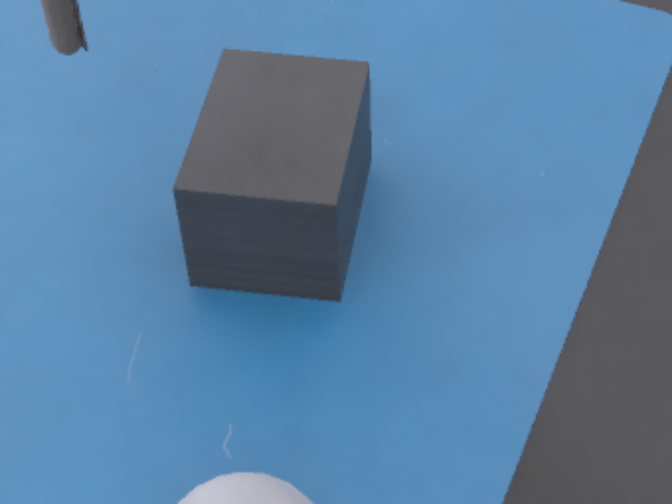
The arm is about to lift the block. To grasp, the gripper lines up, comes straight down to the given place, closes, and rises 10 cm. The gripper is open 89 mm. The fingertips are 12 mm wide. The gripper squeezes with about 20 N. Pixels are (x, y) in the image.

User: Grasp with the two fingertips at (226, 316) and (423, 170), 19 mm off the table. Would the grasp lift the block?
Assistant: No
